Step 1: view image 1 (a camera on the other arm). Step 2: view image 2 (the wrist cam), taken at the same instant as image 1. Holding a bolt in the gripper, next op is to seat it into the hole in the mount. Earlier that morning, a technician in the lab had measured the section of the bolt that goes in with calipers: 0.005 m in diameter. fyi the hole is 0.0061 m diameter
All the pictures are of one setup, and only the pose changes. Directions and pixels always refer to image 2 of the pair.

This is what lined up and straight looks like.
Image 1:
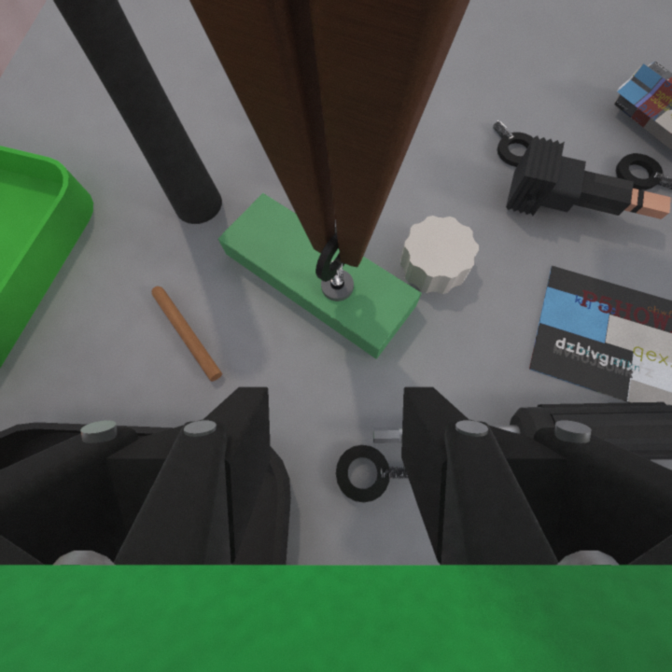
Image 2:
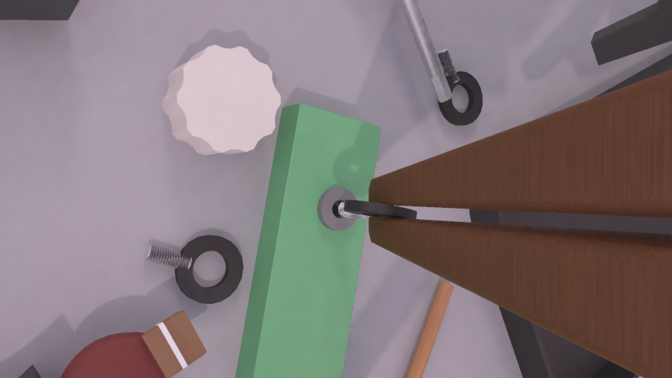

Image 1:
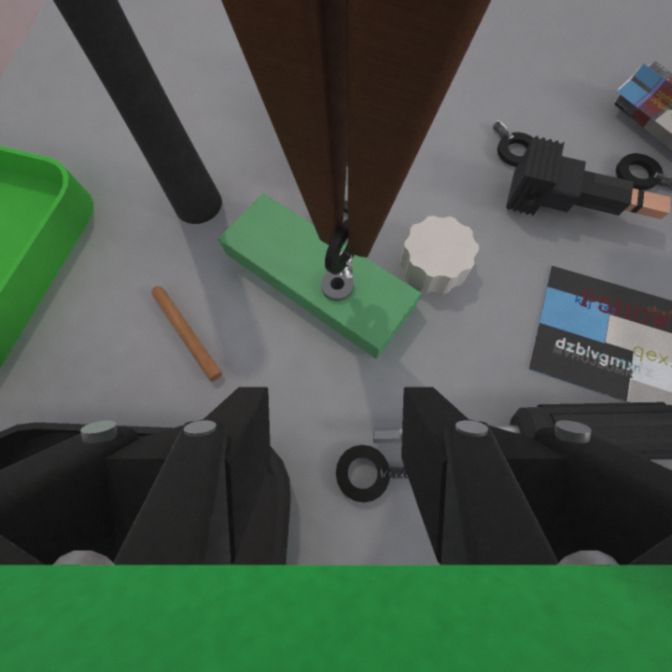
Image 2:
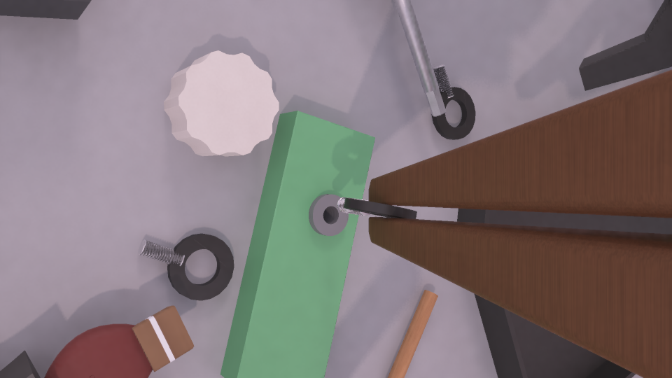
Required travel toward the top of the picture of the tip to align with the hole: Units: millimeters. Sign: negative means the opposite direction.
-4

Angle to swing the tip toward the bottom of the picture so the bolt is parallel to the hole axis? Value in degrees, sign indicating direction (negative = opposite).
2

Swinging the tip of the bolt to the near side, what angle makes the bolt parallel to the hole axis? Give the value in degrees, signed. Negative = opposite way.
-1

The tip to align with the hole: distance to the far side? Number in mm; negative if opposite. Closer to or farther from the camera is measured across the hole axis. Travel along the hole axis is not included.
1

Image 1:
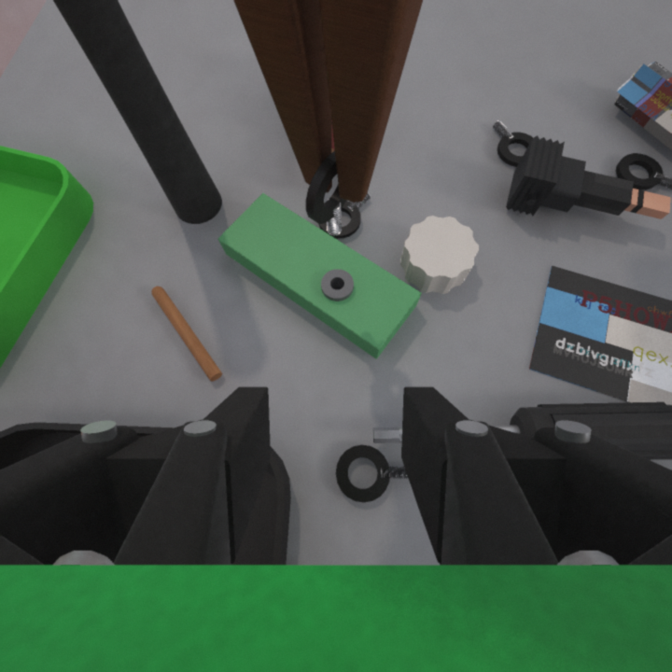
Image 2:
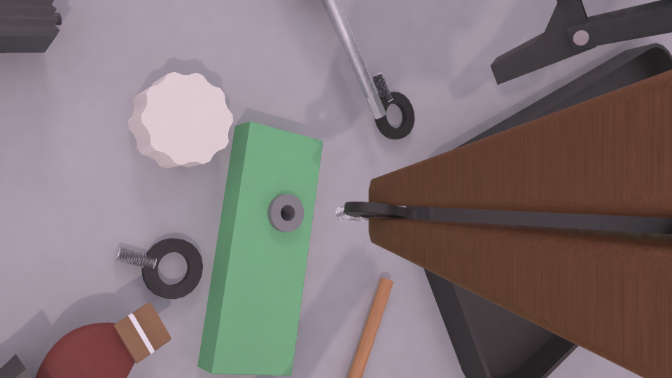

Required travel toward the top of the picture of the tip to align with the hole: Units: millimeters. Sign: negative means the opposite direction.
1

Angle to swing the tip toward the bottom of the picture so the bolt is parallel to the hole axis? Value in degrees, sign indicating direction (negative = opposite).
0

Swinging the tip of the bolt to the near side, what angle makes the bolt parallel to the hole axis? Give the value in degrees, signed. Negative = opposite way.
0

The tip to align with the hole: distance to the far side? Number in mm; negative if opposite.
1

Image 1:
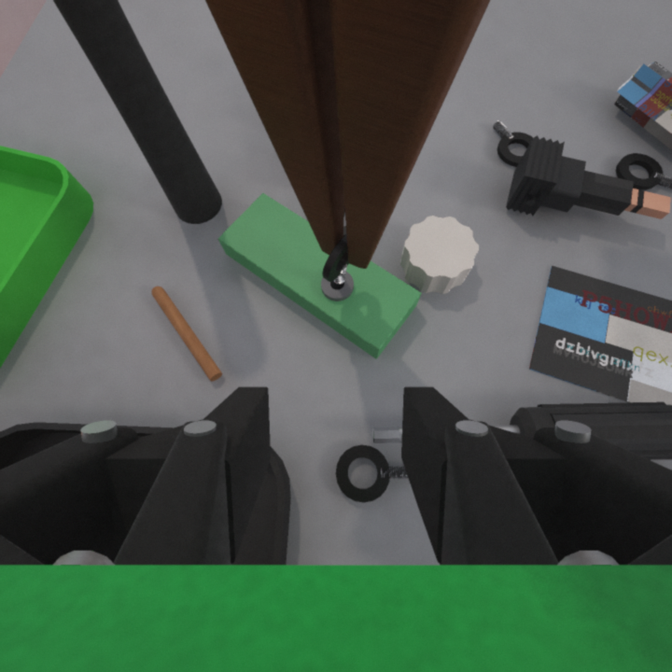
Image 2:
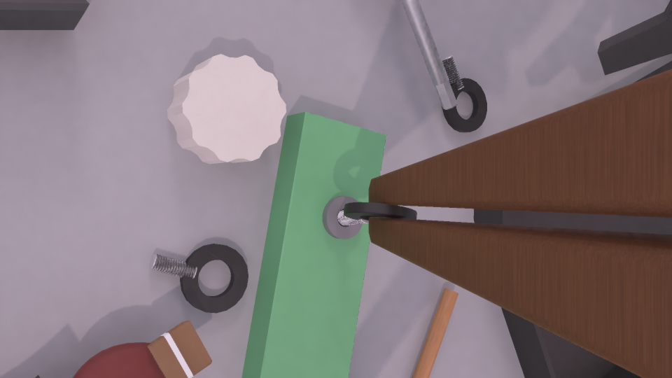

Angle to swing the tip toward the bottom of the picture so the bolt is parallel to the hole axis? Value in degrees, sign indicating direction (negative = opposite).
-5

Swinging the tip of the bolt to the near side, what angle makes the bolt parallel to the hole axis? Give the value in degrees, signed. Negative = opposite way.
0

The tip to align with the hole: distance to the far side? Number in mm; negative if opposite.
2

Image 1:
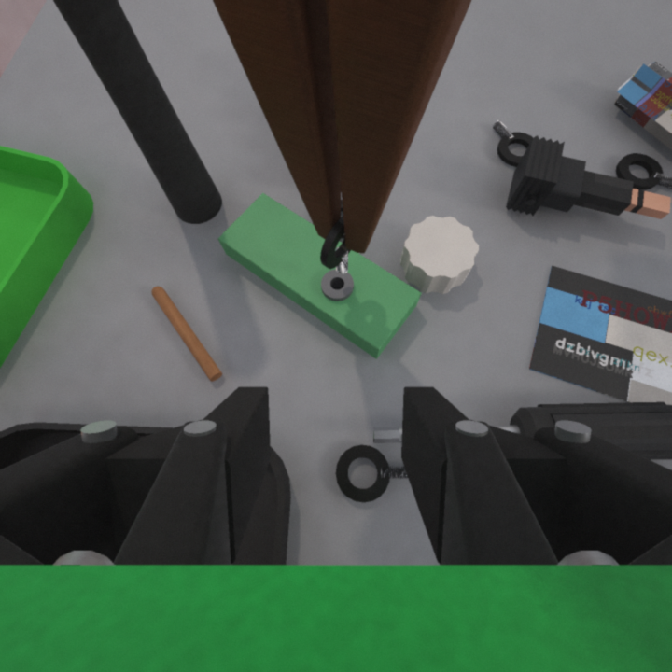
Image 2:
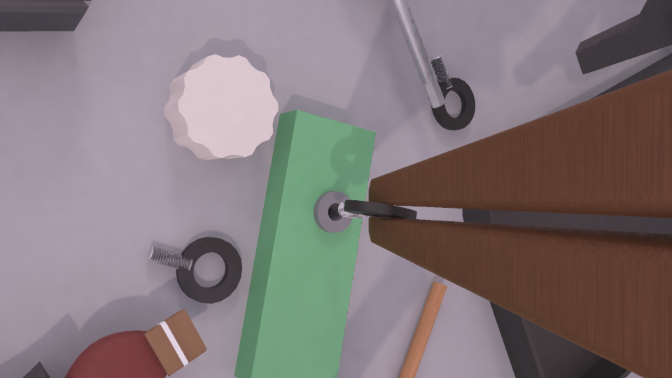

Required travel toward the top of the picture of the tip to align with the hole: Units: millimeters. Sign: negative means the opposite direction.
-1

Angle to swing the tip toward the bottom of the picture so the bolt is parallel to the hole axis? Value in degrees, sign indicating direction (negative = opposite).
0

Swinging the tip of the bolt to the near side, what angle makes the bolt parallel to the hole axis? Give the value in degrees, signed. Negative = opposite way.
0

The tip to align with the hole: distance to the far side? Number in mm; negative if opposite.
2

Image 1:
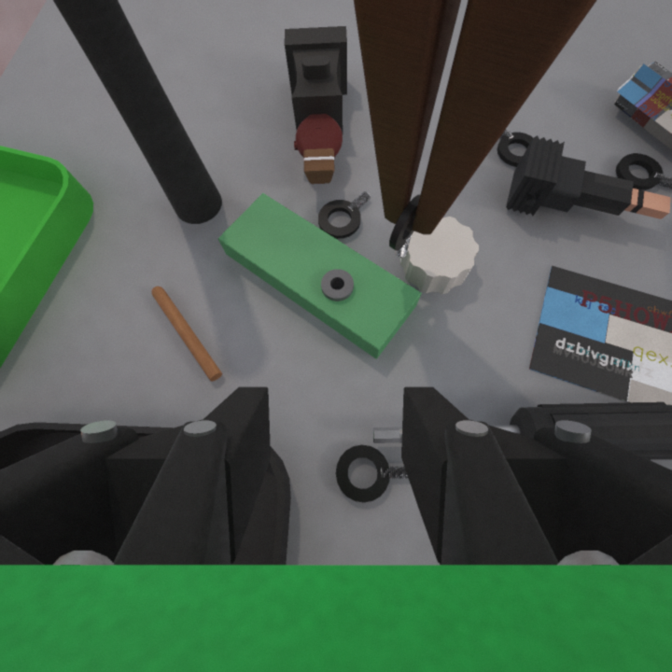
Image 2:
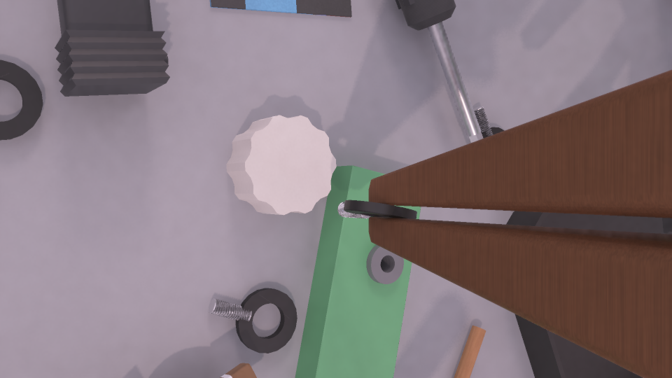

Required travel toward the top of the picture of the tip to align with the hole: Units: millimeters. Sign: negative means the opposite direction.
-16

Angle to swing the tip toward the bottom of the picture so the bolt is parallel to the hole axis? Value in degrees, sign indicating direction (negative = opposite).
0

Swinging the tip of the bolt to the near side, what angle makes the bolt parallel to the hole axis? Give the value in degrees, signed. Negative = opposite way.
0

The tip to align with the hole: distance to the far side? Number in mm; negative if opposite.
24
